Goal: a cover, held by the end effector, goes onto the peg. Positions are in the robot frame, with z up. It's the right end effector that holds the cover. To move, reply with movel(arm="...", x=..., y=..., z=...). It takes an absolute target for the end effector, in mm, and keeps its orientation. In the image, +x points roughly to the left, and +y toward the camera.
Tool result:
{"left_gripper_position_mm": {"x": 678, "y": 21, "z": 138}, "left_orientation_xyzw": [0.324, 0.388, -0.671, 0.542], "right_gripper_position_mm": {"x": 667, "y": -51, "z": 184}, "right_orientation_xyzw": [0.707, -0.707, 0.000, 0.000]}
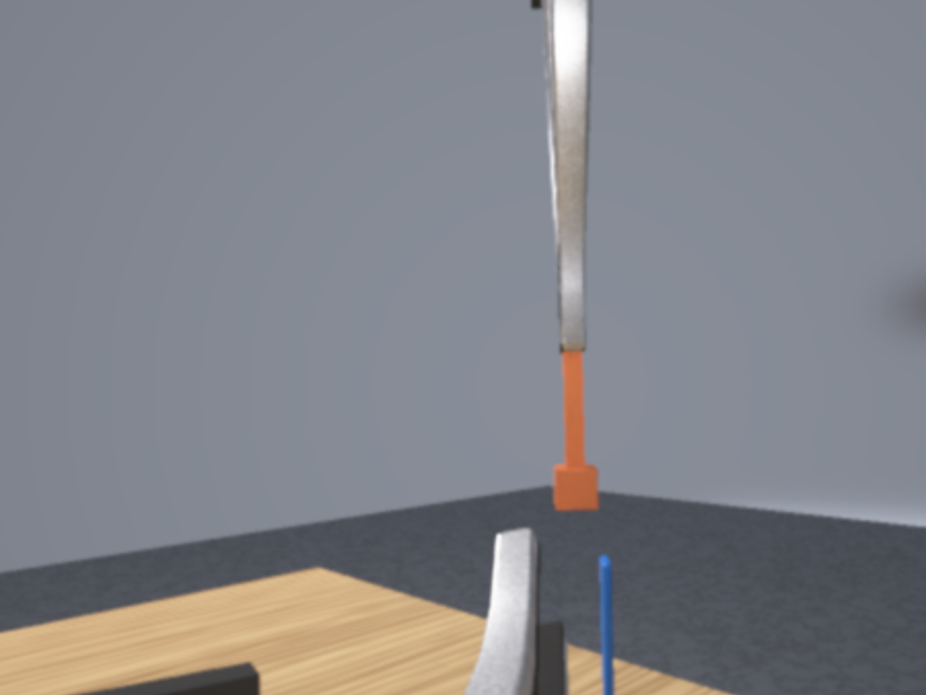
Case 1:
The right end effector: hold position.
movel(arm="right", x=667, y=-51, z=184)
